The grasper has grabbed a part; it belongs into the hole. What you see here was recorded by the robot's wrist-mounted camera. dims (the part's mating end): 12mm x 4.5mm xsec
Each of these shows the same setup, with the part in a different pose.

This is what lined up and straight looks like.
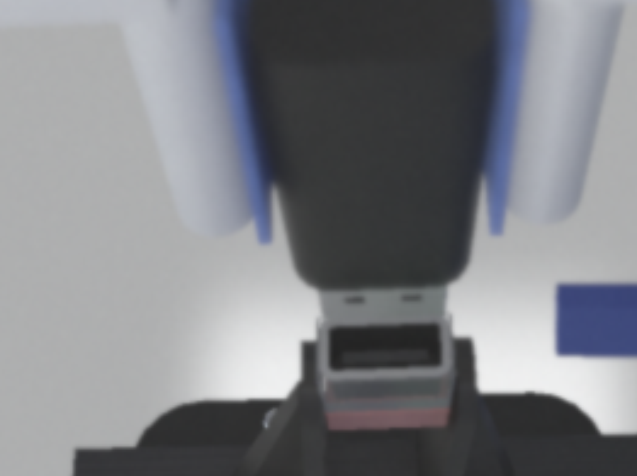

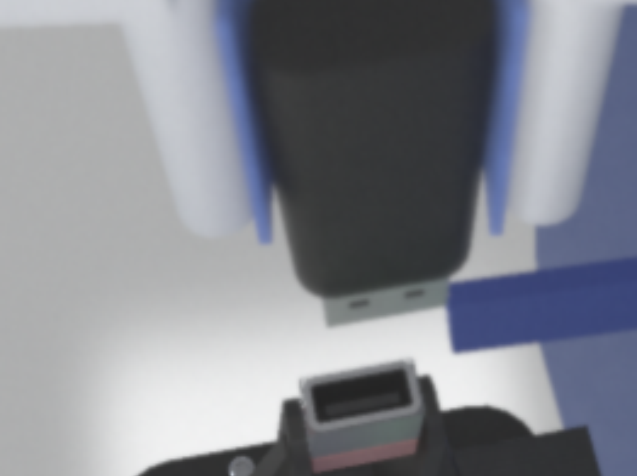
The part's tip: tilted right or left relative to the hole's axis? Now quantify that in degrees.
2.5 degrees right

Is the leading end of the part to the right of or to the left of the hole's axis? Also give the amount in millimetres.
1.6 mm right

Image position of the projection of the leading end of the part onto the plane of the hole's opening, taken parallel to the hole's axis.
(373, 401)

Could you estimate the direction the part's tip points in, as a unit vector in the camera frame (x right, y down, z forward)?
[0.02, 0.43, 0.90]

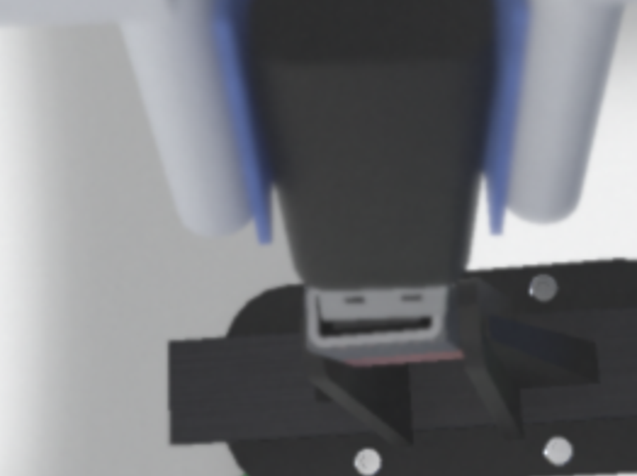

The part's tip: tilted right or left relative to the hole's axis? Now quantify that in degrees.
10.4 degrees left

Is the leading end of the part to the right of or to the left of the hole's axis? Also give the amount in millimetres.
3.3 mm right

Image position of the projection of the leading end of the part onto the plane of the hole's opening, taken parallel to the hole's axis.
(403, 310)

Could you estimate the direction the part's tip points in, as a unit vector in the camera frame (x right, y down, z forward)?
[0.02, 0.43, 0.90]

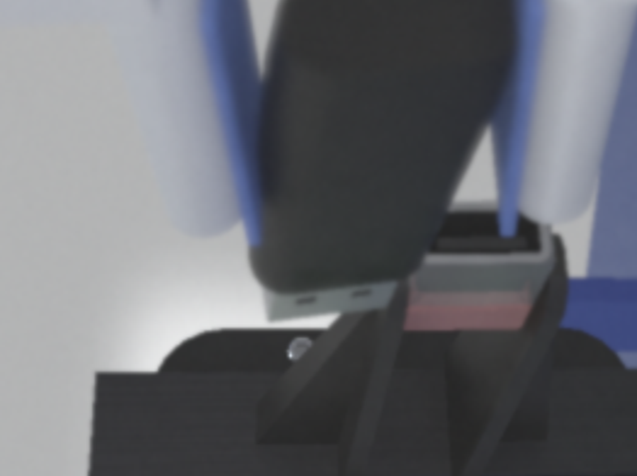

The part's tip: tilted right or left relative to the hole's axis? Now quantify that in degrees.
4.9 degrees left

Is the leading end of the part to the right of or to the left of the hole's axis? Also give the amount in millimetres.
14.7 mm left

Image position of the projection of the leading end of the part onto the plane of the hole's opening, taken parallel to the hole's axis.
(323, 318)

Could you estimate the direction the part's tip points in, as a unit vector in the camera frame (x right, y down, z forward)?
[-0.13, 0.42, 0.90]

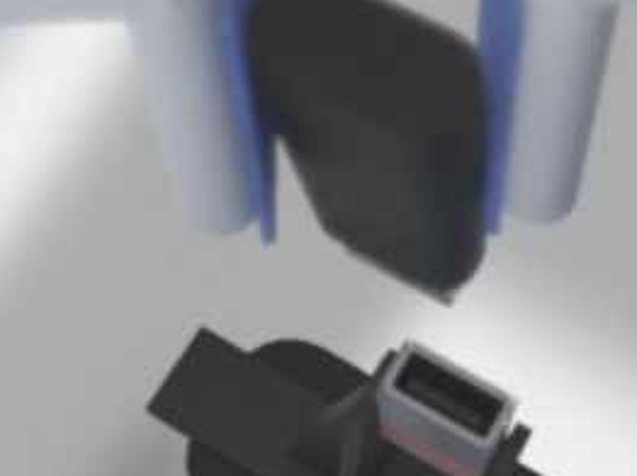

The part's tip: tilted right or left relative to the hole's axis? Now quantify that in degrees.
3.0 degrees right

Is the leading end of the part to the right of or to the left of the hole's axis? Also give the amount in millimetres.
5.4 mm left

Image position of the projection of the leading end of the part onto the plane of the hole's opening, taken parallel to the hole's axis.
(406, 341)

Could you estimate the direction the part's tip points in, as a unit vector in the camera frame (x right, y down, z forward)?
[0.08, 0.32, 0.94]

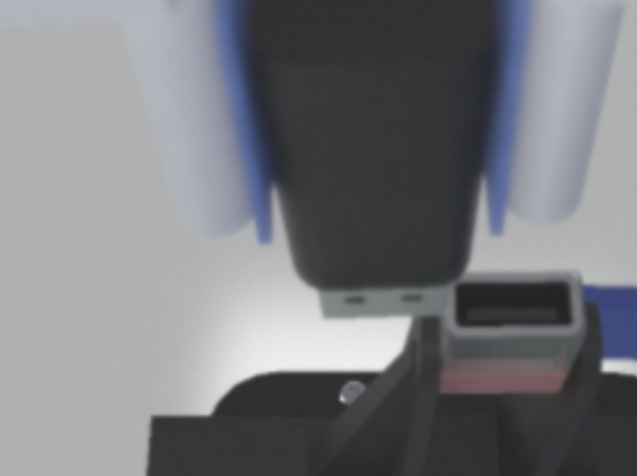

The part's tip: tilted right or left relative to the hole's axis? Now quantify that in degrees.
0.0 degrees

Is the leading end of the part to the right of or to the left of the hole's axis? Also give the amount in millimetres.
13.4 mm left

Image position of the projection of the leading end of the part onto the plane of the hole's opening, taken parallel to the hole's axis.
(384, 333)

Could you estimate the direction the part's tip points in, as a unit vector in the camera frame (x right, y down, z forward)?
[0.02, 0.43, 0.90]

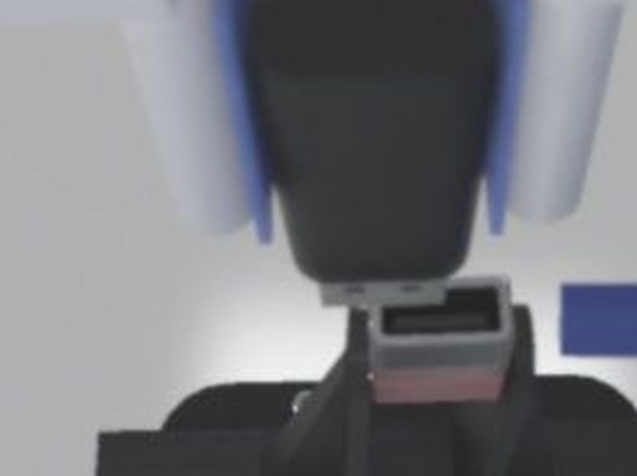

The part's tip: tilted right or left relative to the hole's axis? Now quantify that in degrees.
0.3 degrees left

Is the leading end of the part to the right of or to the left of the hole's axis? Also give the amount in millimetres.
6.0 mm left

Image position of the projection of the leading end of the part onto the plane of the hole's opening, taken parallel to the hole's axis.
(383, 313)

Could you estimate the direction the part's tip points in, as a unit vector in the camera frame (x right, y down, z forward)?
[0.01, 0.39, 0.92]

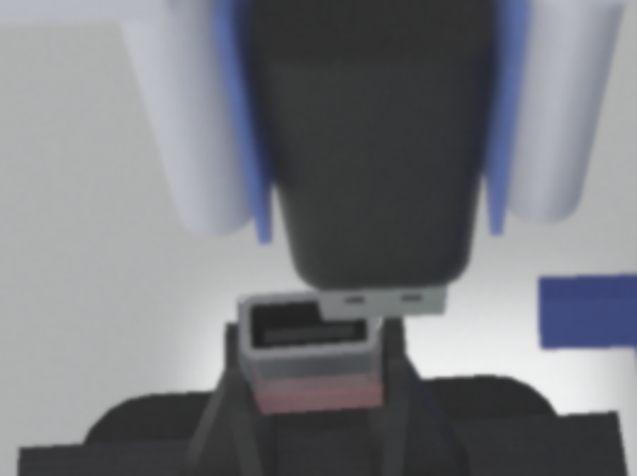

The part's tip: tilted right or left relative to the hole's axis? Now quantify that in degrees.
0.0 degrees

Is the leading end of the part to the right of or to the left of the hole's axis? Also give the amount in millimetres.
7.9 mm right

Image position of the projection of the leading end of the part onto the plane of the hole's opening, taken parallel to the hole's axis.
(384, 332)

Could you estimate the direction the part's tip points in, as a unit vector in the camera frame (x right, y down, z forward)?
[0.02, 0.43, 0.90]
